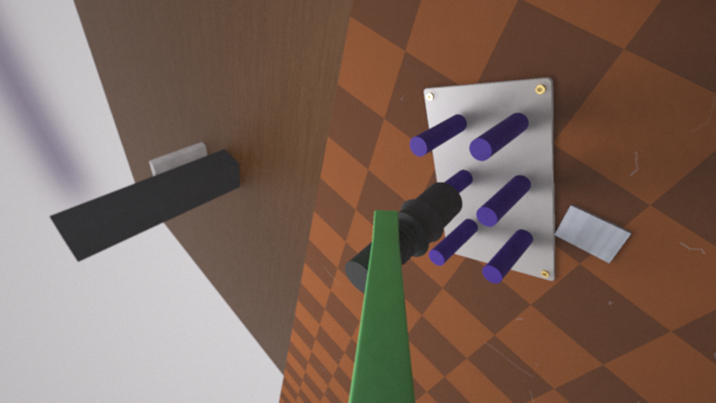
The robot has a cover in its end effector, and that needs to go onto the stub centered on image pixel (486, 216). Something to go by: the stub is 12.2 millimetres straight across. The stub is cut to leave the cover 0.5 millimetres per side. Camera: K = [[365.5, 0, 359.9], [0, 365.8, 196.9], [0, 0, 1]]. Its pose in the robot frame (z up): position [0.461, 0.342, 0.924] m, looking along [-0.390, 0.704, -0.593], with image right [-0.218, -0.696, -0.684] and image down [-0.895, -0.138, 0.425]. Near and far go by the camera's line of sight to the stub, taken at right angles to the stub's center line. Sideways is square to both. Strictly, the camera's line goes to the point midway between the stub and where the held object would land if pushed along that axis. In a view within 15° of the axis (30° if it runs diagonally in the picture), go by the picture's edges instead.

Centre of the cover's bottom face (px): x=445, y=199
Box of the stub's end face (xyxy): [476, 207, 497, 226]
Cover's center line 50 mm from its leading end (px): x=390, y=249
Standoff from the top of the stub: 15 mm
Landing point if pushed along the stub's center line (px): x=459, y=188
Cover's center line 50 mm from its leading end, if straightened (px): x=385, y=245

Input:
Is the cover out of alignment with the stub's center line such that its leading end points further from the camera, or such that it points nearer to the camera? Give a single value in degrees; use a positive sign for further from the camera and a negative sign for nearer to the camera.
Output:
0.8

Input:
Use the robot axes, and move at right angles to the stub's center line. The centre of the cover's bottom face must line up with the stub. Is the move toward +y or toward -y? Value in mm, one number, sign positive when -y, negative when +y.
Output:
15

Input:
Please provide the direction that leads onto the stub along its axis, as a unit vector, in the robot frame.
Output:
[0.00, 0.00, -1.00]

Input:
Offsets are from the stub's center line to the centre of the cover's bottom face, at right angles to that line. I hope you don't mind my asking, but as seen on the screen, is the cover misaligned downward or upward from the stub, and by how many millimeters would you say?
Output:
Upward, 22 mm

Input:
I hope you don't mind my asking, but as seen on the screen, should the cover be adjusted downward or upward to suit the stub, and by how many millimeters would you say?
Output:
Downward, 22 mm

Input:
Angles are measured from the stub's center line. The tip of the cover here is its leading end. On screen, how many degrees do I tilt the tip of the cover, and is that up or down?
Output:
3.2°, down

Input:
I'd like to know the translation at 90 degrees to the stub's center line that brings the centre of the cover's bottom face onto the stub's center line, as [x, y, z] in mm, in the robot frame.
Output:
[-15.6, -15.1, 0.0]
